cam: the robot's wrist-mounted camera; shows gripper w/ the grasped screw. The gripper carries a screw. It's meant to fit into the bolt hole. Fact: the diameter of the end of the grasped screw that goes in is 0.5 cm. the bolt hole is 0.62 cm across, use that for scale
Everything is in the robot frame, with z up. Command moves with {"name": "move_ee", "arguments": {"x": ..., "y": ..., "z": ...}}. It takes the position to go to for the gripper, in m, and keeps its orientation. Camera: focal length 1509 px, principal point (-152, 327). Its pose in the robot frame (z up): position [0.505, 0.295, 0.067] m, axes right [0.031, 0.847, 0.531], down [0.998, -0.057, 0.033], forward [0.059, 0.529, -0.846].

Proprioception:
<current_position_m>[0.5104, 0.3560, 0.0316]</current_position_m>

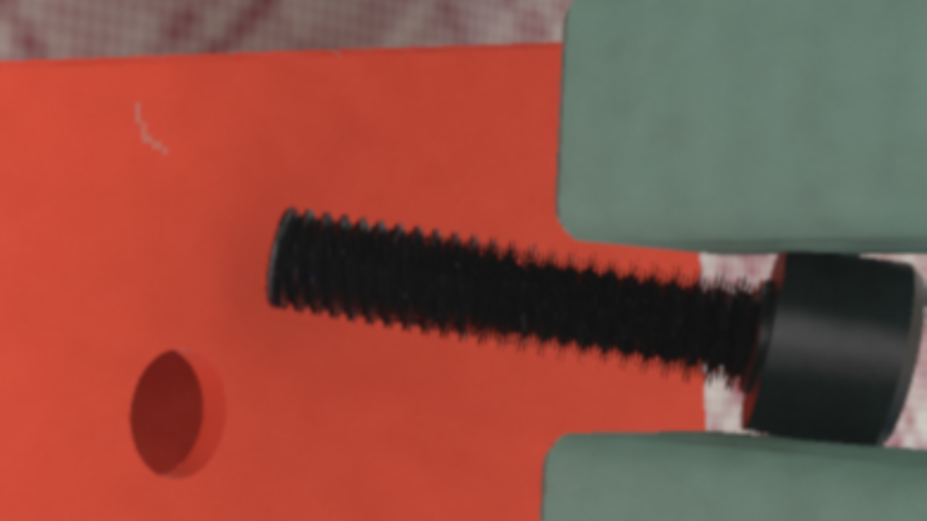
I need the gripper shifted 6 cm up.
{"name": "move_ee", "arguments": {"x": 0.5104, "y": 0.3560, "z": 0.0916}}
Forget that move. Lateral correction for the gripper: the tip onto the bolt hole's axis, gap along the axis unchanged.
{"name": "move_ee", "arguments": {"x": 0.5177, "y": 0.3522, "z": 0.0316}}
